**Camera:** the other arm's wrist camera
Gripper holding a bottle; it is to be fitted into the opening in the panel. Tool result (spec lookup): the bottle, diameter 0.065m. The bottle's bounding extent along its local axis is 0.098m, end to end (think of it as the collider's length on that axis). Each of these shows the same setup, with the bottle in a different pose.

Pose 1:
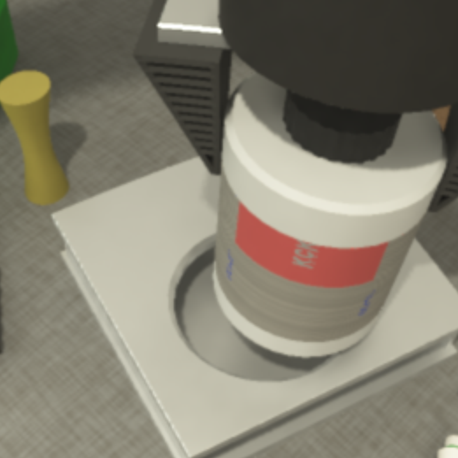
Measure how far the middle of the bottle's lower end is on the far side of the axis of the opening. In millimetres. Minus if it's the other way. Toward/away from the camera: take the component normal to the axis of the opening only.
4
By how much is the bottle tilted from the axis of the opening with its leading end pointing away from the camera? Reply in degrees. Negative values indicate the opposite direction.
2
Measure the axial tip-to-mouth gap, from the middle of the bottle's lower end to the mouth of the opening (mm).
8

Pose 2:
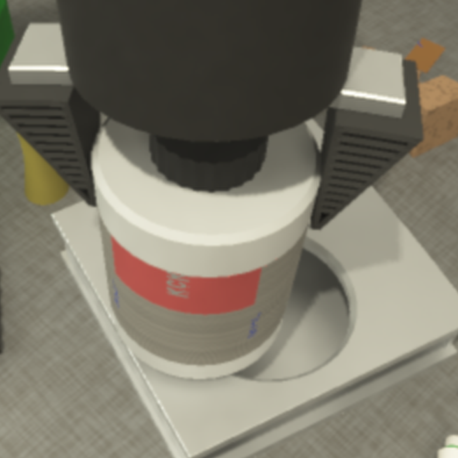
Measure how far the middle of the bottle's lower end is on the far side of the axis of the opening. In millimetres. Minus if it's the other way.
-7
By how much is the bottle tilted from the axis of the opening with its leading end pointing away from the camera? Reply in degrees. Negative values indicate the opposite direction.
3
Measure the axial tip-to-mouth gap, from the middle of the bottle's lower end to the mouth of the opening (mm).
3

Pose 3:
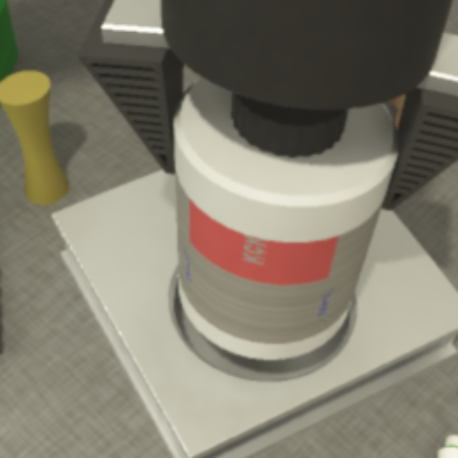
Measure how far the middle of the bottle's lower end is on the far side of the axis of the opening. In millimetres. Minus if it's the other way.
0
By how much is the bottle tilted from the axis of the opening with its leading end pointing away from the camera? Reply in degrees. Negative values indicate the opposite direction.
0
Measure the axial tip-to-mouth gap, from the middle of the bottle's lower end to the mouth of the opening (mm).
7

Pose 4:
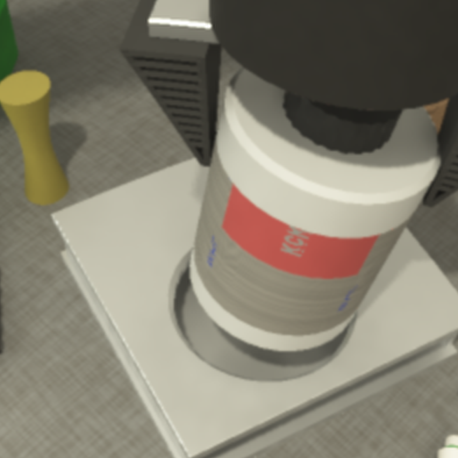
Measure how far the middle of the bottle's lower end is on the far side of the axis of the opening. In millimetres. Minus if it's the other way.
3
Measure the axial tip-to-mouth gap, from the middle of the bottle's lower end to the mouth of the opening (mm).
9

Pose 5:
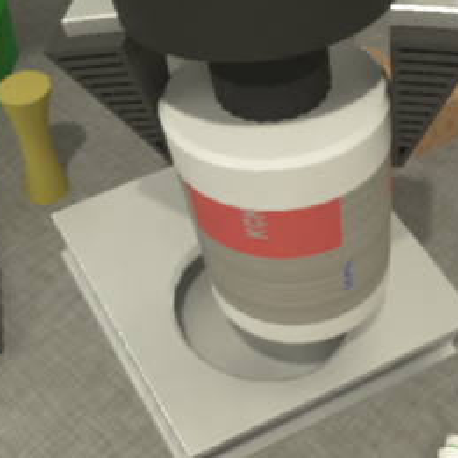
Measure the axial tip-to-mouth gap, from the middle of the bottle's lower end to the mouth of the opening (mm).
20

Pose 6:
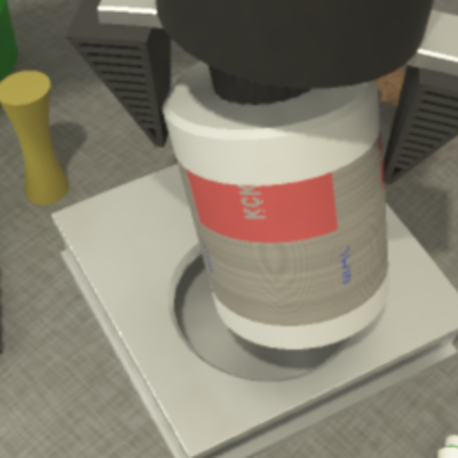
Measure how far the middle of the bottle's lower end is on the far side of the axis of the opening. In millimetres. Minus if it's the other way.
-1
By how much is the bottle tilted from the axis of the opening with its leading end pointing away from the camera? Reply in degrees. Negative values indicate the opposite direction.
-12
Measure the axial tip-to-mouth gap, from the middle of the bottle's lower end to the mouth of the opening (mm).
12

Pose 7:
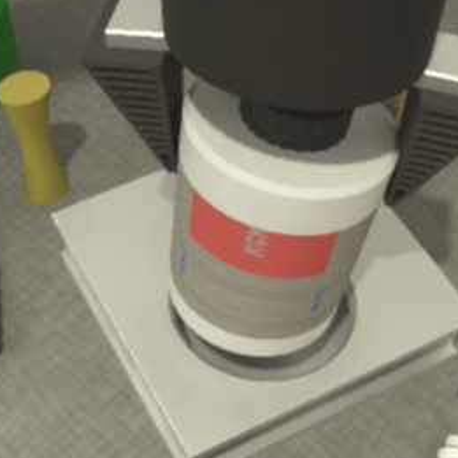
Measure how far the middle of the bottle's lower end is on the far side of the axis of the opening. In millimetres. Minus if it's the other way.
2
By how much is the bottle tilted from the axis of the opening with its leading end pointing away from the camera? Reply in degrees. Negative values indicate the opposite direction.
-2
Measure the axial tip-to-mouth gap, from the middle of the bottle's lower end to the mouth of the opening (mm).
4

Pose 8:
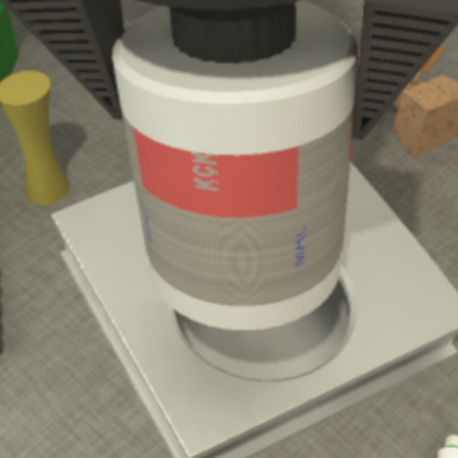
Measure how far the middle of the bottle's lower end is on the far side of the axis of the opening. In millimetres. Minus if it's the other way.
-9
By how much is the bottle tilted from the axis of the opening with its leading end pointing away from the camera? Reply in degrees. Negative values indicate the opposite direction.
-9
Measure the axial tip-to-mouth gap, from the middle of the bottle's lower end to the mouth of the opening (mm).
34
